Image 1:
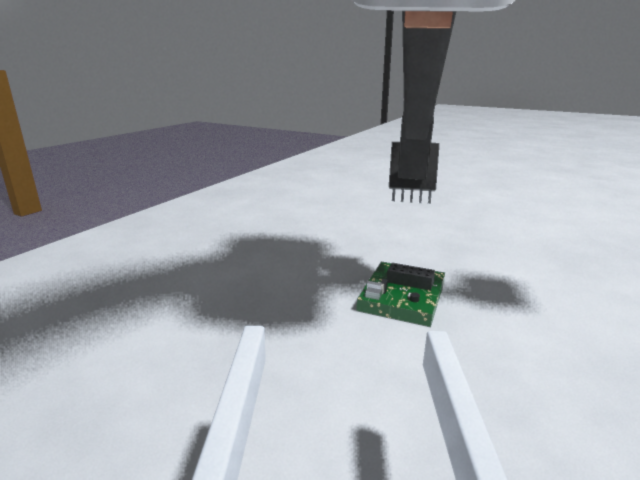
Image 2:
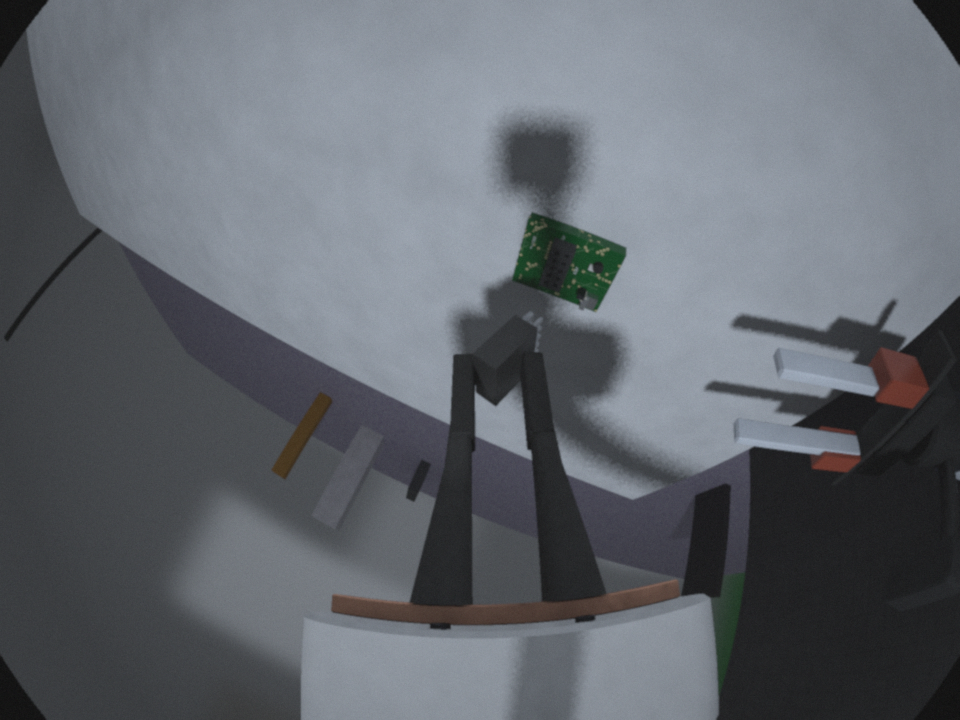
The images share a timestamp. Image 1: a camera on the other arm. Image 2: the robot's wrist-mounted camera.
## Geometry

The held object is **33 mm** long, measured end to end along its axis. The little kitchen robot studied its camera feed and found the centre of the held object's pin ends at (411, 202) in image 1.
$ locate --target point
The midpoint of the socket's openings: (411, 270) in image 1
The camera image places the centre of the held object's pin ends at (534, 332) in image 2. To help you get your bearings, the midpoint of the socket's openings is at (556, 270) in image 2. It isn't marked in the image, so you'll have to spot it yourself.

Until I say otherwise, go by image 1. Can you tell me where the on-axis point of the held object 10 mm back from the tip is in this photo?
(412, 185)
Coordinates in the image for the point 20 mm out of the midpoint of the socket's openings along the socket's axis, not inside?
(414, 239)
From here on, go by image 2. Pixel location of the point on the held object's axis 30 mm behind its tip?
(490, 376)
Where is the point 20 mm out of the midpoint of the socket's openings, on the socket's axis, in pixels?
(547, 294)
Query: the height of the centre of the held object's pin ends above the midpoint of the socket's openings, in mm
43 mm
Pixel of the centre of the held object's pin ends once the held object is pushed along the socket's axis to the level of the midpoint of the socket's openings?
(554, 275)
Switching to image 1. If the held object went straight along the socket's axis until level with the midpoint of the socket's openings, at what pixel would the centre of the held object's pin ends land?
(405, 269)
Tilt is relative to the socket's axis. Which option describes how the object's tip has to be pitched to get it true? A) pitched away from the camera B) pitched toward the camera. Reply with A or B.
A
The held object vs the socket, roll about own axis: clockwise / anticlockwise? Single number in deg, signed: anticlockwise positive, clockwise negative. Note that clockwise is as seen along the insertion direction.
10
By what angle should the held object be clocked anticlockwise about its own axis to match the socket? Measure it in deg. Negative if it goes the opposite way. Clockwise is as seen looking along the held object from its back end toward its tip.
-10
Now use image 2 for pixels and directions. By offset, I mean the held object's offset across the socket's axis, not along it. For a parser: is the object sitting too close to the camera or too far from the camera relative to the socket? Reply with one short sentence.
It is too far from the camera.
